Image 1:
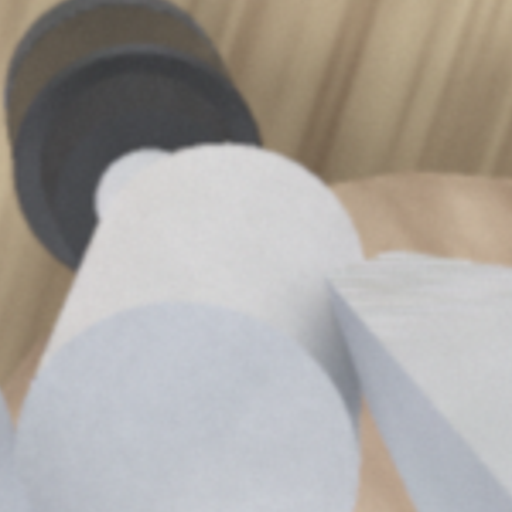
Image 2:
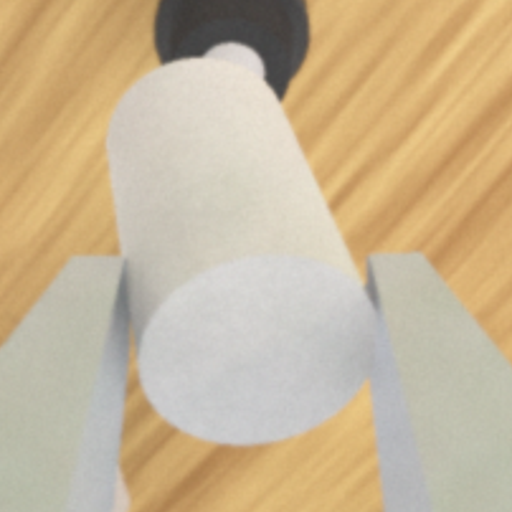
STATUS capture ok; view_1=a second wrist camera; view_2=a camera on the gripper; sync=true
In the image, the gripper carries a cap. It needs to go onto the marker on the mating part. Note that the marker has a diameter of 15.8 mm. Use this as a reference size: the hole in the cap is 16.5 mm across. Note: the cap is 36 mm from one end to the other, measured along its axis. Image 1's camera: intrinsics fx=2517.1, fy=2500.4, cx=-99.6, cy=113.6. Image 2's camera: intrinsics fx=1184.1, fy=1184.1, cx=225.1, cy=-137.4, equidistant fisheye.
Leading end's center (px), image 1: (226, 275)
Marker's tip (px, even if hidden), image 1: (157, 225)
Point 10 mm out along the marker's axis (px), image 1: (168, 258)
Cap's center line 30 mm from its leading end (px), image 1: (193, 424)
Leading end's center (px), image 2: (196, 139)
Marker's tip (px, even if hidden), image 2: (230, 102)
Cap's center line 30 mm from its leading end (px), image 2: (246, 307)
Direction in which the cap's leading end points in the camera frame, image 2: [-0.15, -0.24, 0.96]
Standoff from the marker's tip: 12.7 mm
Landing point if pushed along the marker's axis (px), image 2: (200, 88)
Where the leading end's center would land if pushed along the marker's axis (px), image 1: (208, 232)
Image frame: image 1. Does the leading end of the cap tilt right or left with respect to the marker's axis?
Right
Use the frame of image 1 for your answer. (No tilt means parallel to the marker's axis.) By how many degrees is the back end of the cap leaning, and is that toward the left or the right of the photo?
9°, toward the left.
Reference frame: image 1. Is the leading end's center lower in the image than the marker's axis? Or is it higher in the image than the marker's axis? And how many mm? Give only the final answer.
Lower, 0.5 mm
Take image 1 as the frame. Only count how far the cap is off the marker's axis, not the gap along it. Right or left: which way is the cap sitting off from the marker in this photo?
right
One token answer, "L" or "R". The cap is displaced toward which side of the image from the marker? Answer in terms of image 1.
R
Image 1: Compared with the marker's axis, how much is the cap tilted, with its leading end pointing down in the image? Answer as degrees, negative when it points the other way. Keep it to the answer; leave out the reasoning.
-2
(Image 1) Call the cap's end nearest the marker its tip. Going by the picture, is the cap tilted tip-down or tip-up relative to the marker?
tip-up
